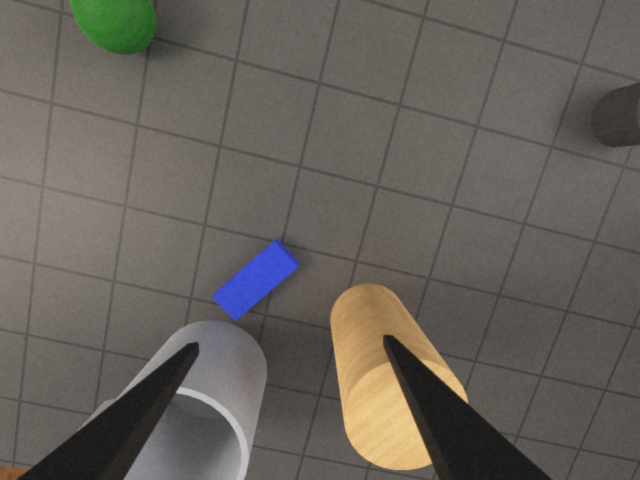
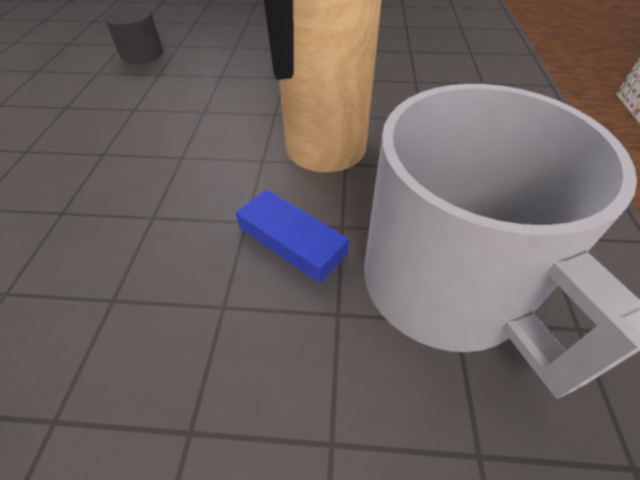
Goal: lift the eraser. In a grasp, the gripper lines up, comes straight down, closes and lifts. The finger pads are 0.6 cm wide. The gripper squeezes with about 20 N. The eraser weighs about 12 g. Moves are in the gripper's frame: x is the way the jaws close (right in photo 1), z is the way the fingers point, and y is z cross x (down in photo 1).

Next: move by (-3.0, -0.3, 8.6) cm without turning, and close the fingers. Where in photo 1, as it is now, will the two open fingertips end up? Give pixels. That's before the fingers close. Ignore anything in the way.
(195, 281) and (311, 277)

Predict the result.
It's held firmly, and lifts cleanly.

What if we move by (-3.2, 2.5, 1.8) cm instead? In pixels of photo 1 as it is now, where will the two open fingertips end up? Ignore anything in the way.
(147, 381) and (308, 374)

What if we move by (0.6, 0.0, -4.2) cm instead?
(174, 416) and (432, 404)

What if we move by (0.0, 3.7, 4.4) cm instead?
(230, 369) and (366, 364)

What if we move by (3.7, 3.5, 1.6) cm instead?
(292, 395) and (450, 388)
